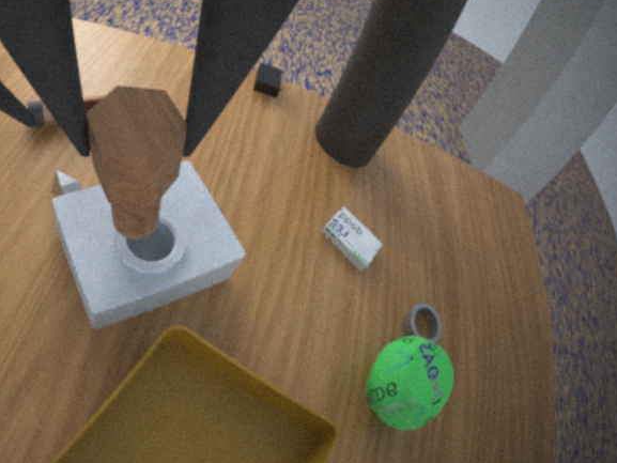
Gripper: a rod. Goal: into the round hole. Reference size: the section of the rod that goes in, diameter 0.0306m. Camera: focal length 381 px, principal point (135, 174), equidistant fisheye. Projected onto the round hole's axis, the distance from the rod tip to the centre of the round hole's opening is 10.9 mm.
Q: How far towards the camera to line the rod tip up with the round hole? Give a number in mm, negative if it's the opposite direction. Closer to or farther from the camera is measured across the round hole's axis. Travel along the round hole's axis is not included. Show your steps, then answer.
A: Lower end at (135, 219), round hole at (150, 238)
Gap along the axis ≈ 10.9 mm
Pushed straight in, it lands at (134, 227)
Its miss has a component of 7.1 px farther from the camera
Scale that way ≈ 1.26 px/mm
Offset = 7.1 / 1.26 = 5.6 mm
Answer: +5.6

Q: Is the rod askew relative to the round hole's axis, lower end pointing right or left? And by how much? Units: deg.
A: Right, 3°

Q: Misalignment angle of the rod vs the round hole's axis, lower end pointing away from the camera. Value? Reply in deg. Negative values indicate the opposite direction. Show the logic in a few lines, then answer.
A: Lower end at (135, 219)
50 mm back along its center line: (135, 181)
If it were straight, that would be at (143, 172)
The difference has a component of 9.1 px closer to the camera
At about 1.42 px/mm, that's 9.1 / 1.42 = 6.4 mm
Its rear end leans asin(6.4 / 50) = 7° that way, so its lower end points farther from the camera
Answer: +7

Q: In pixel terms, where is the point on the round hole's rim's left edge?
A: (126, 233)

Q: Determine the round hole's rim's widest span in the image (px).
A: 49 px

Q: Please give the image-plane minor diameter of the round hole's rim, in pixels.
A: 42 px

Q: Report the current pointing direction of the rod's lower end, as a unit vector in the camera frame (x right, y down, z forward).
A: [0.00, 0.53, 0.85]

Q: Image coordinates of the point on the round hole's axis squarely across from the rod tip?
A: (152, 230)

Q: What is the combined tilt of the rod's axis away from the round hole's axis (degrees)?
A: 8°
